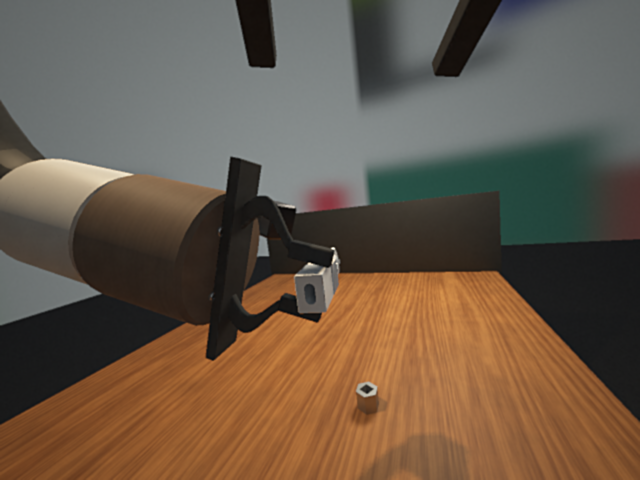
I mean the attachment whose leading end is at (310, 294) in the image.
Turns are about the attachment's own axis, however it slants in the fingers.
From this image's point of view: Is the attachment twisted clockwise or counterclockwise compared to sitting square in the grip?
counterclockwise

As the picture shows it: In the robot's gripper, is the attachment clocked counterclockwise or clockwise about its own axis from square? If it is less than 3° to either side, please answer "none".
counterclockwise
